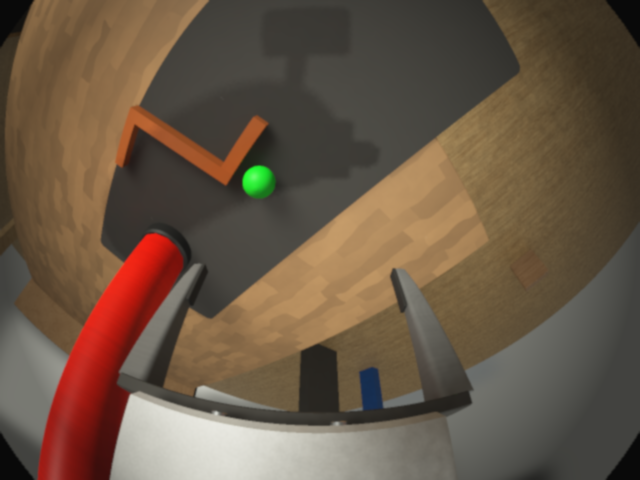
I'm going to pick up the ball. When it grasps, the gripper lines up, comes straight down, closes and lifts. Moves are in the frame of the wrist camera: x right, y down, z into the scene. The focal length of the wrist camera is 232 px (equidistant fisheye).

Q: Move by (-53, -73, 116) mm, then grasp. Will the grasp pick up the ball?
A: Yes
